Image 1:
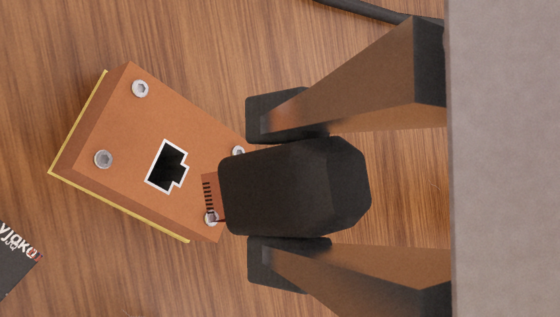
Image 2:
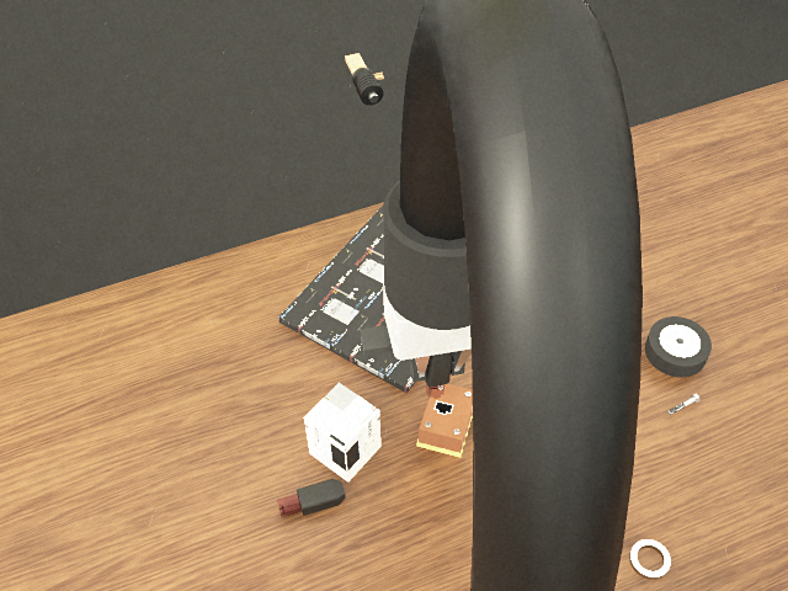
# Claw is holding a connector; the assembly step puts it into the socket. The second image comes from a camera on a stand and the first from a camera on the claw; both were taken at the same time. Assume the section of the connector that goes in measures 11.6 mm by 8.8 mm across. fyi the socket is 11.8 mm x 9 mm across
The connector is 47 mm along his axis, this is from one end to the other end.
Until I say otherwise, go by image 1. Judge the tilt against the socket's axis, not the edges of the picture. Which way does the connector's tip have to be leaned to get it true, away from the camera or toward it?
Toward
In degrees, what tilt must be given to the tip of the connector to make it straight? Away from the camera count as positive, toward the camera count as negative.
-5°
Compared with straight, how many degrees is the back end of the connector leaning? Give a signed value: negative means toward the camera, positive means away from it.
-5°
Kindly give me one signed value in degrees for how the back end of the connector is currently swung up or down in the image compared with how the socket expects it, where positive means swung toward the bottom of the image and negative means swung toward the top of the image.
-3°
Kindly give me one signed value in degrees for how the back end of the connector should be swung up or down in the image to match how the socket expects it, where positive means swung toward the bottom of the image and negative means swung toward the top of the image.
+3°
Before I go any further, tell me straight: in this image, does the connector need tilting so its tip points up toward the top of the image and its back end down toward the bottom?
Yes
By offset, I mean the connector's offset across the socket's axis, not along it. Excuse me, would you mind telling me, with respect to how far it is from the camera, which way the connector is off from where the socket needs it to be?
Too far from the camera
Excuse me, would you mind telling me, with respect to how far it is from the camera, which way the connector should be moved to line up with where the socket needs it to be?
Nearer the camera
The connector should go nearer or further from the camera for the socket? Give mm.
Nearer, 1.4 mm.
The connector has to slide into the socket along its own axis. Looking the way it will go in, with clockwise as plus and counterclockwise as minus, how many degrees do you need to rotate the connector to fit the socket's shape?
+36°
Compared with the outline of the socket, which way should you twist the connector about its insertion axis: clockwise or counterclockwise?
Twist it clockwise.
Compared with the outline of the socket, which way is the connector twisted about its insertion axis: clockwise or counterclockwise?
It's twisted counterclockwise.
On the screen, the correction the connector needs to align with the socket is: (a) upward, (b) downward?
(a) upward
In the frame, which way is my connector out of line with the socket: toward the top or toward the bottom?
bottom
